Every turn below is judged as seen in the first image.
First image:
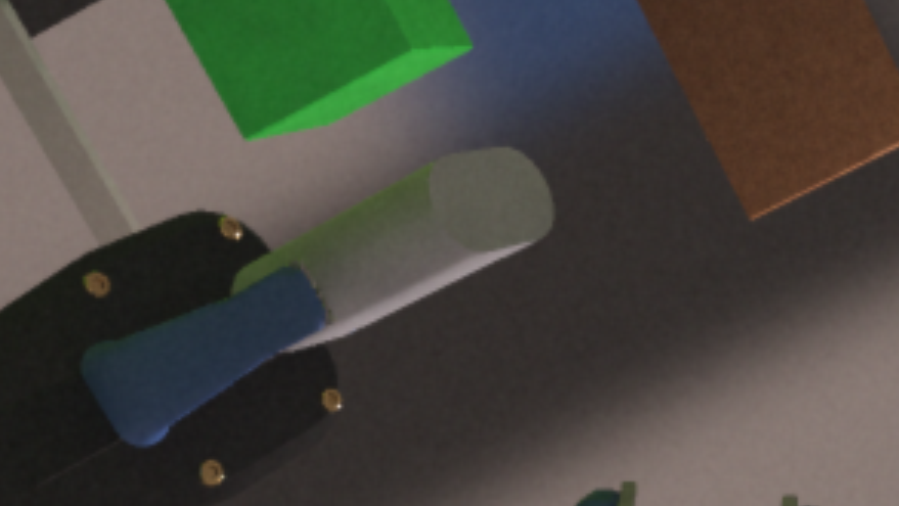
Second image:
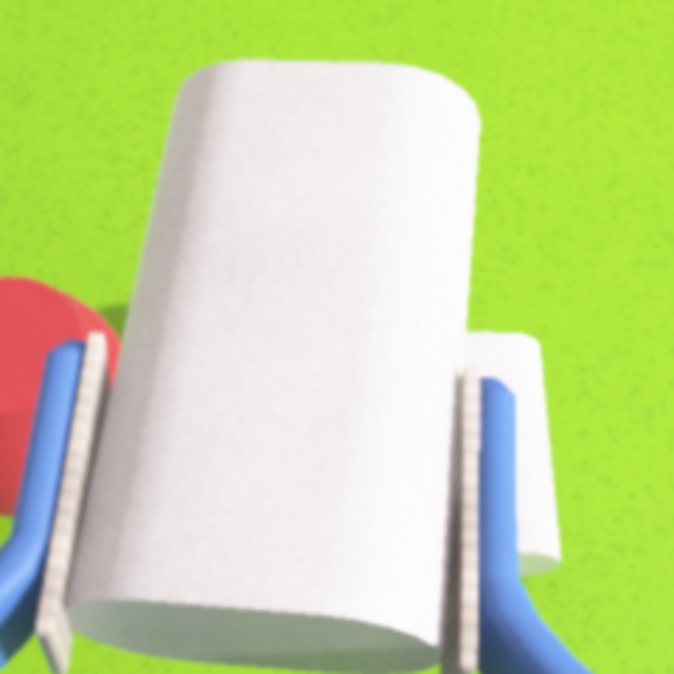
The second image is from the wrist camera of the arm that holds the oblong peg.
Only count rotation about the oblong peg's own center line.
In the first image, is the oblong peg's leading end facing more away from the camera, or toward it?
Toward
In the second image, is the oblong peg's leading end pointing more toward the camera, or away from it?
Away
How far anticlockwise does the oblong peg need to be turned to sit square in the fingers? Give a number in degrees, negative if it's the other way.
+10
